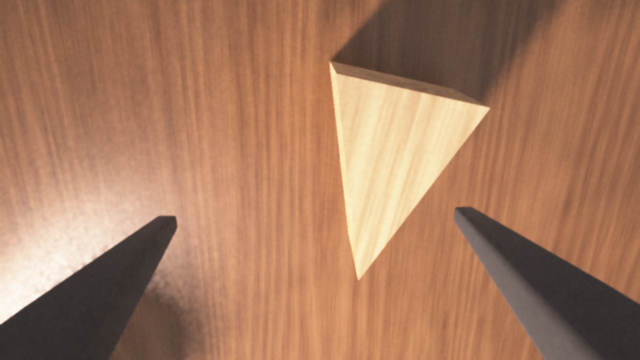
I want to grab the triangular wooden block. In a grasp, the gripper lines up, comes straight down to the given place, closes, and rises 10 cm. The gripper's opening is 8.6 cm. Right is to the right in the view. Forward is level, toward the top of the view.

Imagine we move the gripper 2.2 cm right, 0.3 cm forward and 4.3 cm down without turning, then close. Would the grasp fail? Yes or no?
No

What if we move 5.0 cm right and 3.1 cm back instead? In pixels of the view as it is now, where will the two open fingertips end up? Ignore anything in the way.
(338, 300) and (587, 292)

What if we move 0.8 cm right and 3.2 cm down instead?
(221, 181) and (446, 175)

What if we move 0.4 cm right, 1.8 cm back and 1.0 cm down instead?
(204, 254) and (450, 246)
